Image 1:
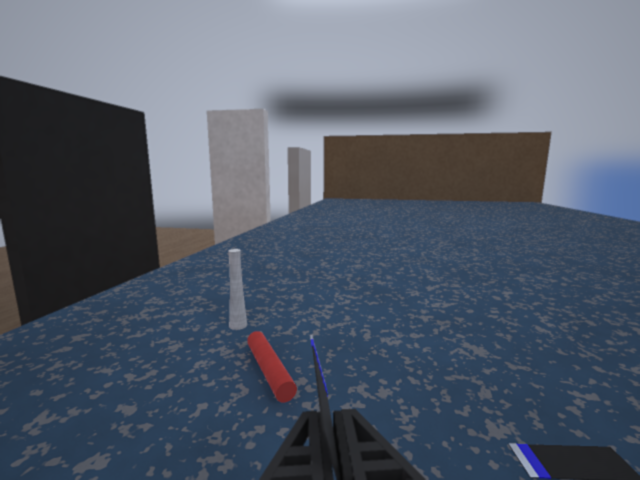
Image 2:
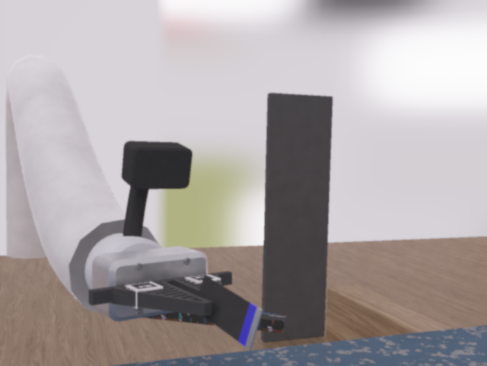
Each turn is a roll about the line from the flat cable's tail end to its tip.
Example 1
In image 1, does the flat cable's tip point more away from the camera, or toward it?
away

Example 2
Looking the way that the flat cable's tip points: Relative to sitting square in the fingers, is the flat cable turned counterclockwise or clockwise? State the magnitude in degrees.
counterclockwise, 15°

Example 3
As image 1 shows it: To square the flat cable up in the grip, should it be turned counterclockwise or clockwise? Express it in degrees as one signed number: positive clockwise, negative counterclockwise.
15
